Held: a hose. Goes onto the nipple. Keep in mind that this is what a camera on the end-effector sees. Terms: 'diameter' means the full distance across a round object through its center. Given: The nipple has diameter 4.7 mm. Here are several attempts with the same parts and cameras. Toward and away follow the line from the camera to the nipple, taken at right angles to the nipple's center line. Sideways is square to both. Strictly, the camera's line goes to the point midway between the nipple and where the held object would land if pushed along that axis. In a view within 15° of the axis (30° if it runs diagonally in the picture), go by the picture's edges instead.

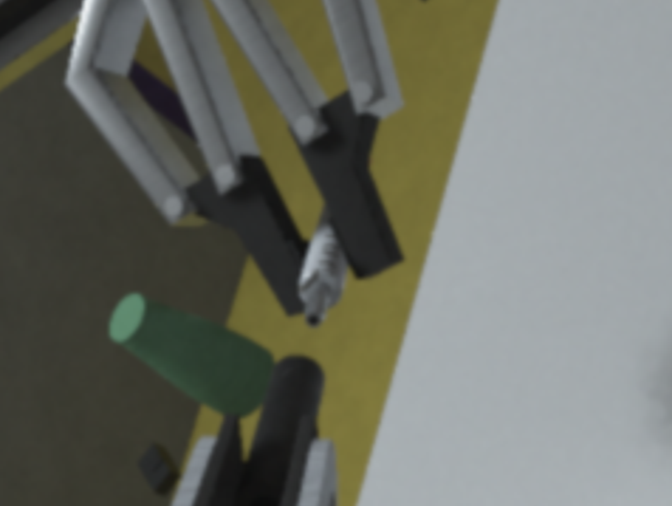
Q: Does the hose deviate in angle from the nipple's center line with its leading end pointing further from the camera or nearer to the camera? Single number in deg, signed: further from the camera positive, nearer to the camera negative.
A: 0

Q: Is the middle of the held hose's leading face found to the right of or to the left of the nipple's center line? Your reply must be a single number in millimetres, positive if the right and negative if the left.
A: 0

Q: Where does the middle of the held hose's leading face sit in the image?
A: [299, 377]

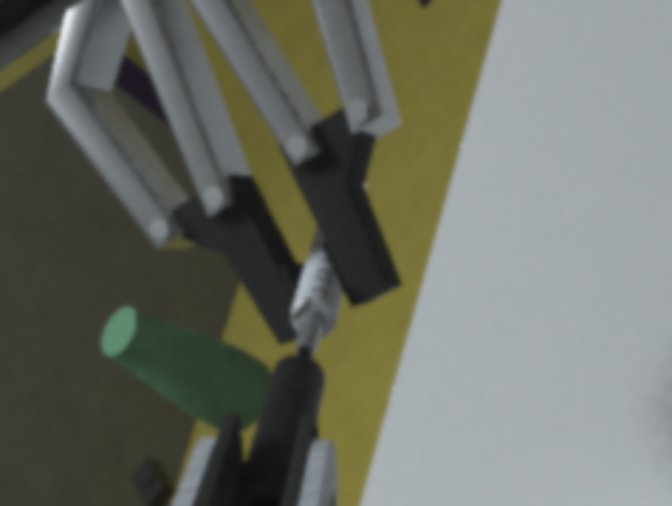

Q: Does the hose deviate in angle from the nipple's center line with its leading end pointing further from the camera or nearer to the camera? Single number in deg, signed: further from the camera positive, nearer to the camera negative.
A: 0

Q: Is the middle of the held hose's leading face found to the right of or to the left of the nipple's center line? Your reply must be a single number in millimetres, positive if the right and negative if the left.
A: 0

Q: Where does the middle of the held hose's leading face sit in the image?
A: [299, 377]

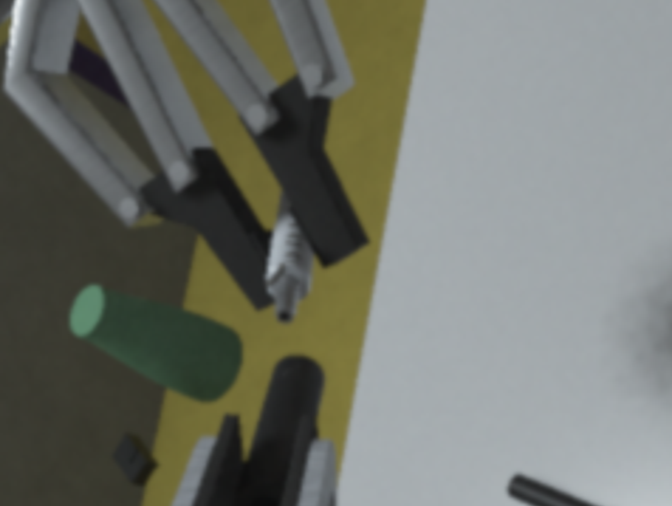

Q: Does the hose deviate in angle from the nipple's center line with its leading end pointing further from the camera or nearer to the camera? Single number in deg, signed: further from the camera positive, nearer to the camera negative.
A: 2

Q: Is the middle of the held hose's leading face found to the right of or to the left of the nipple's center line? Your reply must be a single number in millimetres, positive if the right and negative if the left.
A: 4

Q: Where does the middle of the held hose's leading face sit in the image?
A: [299, 377]

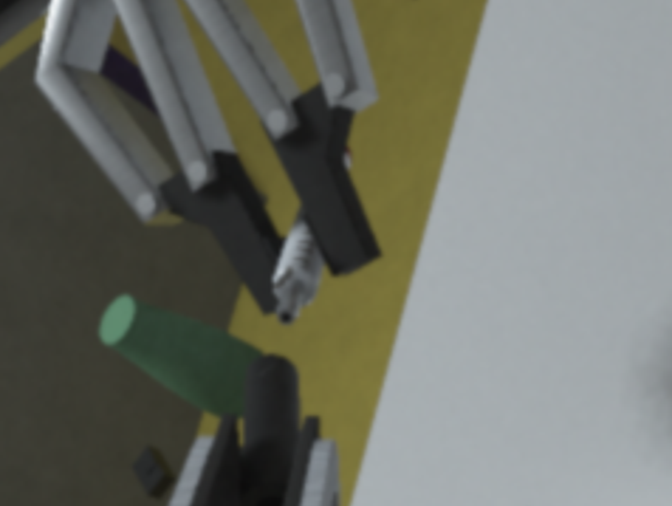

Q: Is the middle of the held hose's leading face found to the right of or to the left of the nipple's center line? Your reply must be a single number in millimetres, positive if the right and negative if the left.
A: 1

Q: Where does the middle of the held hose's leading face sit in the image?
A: [272, 376]

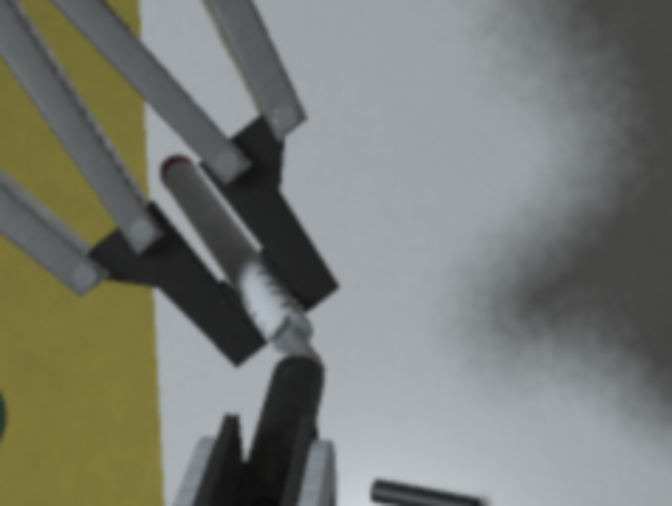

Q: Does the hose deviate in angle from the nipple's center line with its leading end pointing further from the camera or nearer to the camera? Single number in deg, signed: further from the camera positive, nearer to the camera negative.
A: 16

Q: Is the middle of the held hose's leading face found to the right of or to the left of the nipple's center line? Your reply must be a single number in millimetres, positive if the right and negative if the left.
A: -4

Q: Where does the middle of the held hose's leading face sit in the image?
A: [299, 377]

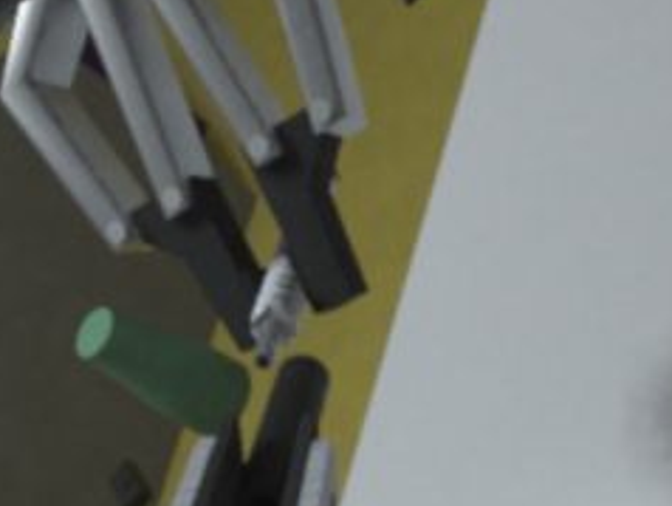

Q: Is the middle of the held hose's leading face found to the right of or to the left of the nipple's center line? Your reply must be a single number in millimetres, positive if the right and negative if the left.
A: 8

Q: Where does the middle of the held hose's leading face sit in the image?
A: [304, 377]

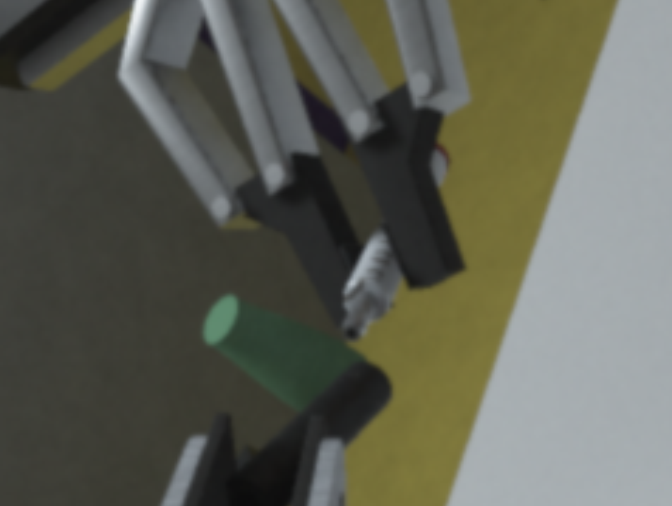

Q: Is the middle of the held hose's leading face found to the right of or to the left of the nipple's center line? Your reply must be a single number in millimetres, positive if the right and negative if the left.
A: 7

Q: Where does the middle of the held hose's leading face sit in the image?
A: [369, 384]

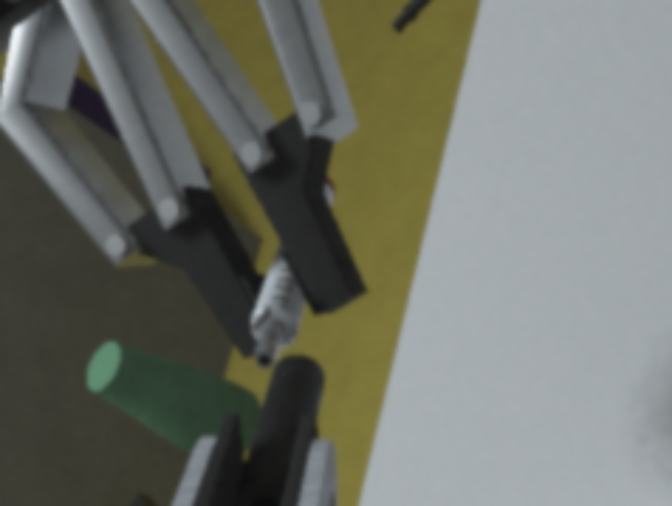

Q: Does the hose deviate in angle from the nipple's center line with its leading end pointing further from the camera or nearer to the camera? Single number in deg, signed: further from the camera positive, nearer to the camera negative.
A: -2

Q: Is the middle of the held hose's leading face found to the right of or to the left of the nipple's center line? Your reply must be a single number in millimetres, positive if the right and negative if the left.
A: 7

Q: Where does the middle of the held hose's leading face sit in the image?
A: [299, 377]
